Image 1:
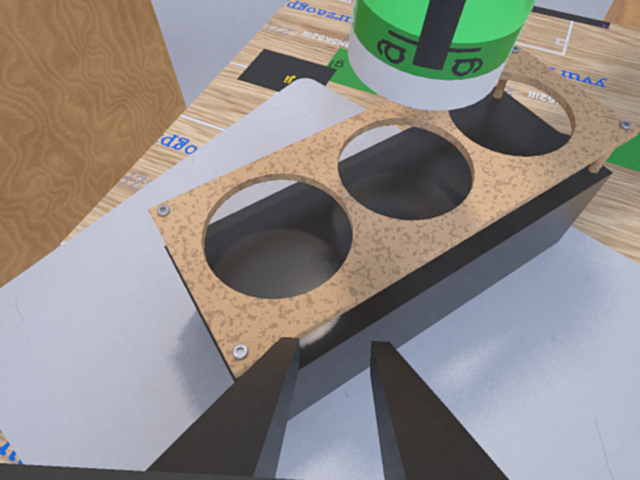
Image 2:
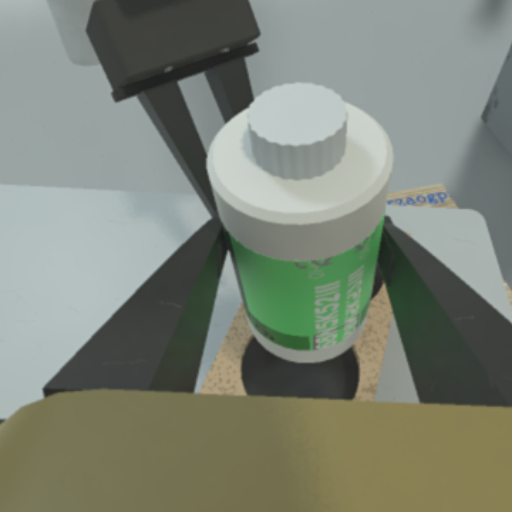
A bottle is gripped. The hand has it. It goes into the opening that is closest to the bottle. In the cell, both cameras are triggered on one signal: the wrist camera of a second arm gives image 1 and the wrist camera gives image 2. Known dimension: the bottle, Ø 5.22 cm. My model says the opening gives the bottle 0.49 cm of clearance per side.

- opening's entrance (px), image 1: [405, 165]
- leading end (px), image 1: [421, 61]
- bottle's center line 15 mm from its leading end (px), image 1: [433, 21]
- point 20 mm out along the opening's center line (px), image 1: [412, 132]
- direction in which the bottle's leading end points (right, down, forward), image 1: [-0.06, 0.52, 0.85]
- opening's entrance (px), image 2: [300, 365]
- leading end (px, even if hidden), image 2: [306, 305]
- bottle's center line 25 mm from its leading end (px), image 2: [305, 274]
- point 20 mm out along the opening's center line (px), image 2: [302, 348]
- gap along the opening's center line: 55.6 mm
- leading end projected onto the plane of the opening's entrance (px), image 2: [301, 358]
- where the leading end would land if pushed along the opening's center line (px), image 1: [400, 169]

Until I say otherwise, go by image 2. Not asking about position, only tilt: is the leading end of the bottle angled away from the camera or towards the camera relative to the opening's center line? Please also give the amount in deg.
1.3 degrees away

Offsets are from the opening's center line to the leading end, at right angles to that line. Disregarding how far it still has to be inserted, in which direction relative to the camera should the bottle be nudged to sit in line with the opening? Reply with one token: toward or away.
toward

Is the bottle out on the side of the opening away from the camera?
Yes

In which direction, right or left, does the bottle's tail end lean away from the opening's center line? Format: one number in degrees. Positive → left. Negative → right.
4.4

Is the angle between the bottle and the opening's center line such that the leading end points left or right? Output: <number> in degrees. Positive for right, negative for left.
4.4
